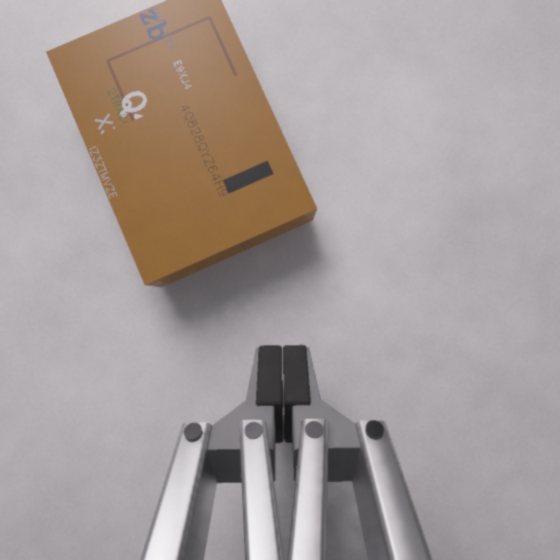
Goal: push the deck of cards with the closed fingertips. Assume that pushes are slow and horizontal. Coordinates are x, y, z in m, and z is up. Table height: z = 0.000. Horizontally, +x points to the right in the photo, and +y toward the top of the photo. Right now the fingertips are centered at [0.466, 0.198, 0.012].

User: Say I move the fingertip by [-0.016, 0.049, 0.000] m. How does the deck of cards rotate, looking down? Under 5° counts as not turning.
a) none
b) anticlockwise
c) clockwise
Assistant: a

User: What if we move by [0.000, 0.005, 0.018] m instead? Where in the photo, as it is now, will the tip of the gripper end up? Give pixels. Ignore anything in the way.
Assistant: [282, 358]
